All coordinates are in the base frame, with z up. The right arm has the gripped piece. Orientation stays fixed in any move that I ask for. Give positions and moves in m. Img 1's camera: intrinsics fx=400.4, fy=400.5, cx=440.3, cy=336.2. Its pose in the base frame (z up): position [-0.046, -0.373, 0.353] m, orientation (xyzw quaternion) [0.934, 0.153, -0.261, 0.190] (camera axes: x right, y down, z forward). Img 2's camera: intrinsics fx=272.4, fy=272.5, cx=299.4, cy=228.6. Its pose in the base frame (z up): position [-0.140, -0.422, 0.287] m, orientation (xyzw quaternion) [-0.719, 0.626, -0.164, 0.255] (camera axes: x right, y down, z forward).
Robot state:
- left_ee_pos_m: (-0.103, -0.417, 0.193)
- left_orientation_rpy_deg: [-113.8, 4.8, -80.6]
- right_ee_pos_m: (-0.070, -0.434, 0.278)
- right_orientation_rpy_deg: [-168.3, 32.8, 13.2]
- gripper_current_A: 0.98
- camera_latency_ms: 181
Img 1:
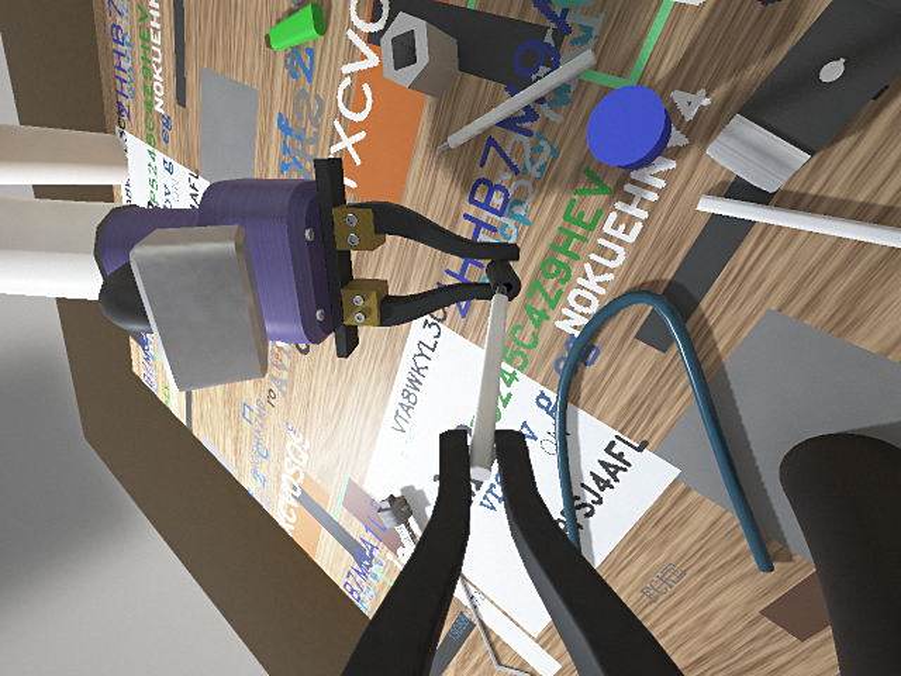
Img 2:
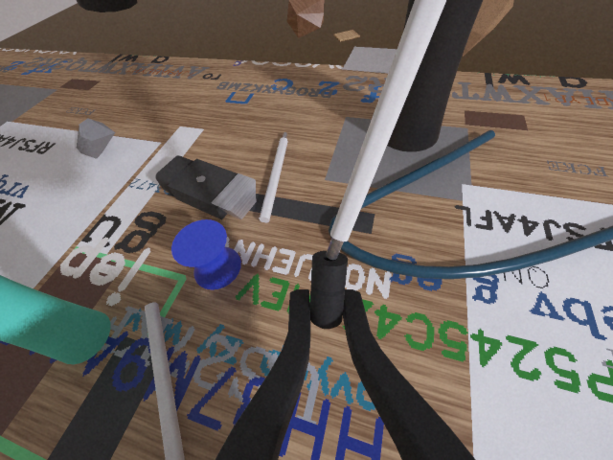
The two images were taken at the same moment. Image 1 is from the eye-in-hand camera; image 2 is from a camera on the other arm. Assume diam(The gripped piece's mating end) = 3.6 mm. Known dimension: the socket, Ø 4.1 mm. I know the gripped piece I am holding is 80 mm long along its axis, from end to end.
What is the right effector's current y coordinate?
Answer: -0.434 m
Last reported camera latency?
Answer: 181 ms
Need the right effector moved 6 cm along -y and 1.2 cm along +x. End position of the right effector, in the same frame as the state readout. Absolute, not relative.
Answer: (-0.058, -0.494, 0.278)
